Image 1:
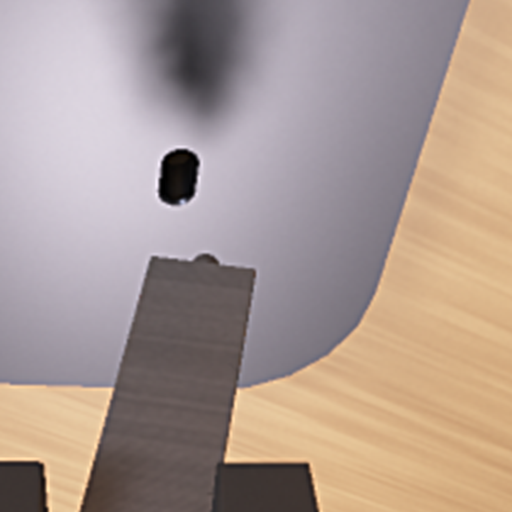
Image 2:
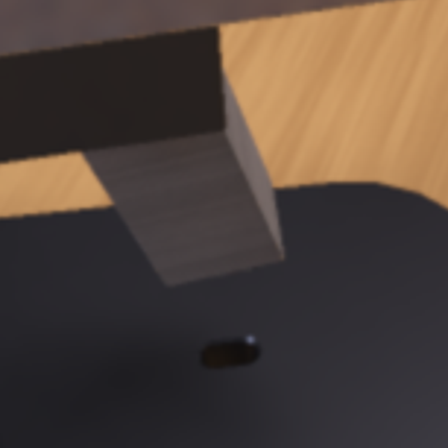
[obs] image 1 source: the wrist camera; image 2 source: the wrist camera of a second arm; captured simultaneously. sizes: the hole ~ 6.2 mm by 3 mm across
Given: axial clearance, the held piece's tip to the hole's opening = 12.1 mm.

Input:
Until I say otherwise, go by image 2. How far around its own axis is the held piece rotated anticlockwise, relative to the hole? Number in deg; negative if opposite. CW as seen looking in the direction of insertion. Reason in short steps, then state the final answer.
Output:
Across its tip, its midline runs from [208, 268] to [263, 255]
Matched to the hole, that would run from [208, 268] to [263, 255]
So it's rolled about 0°
Final answer: 0
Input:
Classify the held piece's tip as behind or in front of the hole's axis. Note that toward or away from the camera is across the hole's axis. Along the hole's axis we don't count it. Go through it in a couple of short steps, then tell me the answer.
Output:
Image 2: tip at [235, 262], hole at [229, 352]
Image 1: tip at [203, 279], hole at [178, 177]
Let g be the gap along the axis, d the offset away from image 2's camera, and s the offset to the right in image 2
s ≈ 1.5 mm
In image 2 it looks 8.8 mm out along the axis: 0.56 g + 0.83 d - 0.01 s = 8.8
In image 1 it looks 2.2 mm across the axis (right is positive): 0.99 d - 0.13 s = 2.2
Solving: g = 12.2 mm, d = 2.4 mm
Final answer: Behind
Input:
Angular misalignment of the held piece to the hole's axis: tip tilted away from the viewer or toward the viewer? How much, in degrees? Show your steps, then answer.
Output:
Tip at [235, 262]
20 mm back along its center line: [180, 158]
If it were straight, that would be at [223, 121]
The difference has a component of 27.2 px toward the viewer
At about 8.32 px/mm, that's 27.2 / 8.32 = 3.3 mm
Its tail end leans asin(3.3 / 20) = 9° that way, so its tip points away from the viewer
Final answer: Away, 9°
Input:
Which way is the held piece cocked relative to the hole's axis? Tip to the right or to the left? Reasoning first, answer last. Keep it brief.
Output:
Tip at [235, 262]
20 mm back along its center line: [180, 158]
If it were straight, that would be at [223, 121]
The difference has a component of 46.0 px to the left
At about 11.5 px/mm, that's 46.0 / 11.5 = 4.0 mm
Its tail end leans asin(4.0 / 20) = 12° that way, so its tip points to the right
Final answer: Right
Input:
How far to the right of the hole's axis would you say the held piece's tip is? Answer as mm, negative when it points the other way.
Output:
1.5
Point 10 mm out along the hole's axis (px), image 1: [179, 250]
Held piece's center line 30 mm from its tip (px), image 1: [157, 489]
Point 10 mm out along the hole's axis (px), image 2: [223, 295]
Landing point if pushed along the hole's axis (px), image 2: [241, 332]
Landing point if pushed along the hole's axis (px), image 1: [201, 191]
